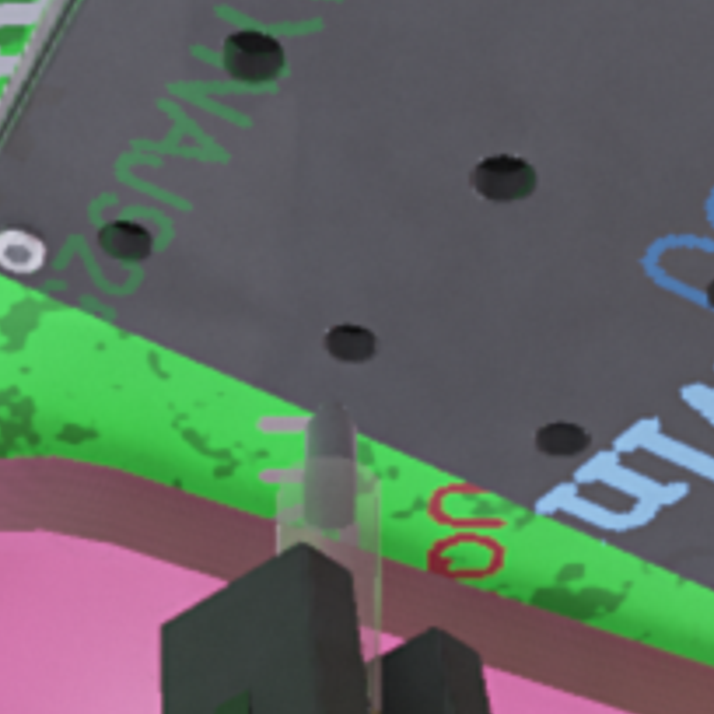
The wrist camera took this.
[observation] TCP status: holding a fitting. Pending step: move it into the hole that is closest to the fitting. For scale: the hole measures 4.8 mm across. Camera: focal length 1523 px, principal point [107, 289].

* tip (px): [331, 407]
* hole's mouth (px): [350, 344]
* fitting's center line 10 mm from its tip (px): [329, 506]
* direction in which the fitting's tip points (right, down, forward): [0.12, -0.76, 0.64]
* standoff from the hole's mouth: 7 mm
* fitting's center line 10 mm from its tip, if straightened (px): [321, 501]
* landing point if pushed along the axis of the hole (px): [338, 350]
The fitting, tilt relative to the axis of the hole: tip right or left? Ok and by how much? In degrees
left, 4°
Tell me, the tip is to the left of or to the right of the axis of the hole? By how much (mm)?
left, 1 mm
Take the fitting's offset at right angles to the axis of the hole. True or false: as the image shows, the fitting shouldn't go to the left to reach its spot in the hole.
True
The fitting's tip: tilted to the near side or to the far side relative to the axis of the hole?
near side
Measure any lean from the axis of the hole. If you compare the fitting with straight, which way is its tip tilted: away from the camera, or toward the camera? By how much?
Toward the camera, 3 degrees
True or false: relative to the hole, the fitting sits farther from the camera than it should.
True
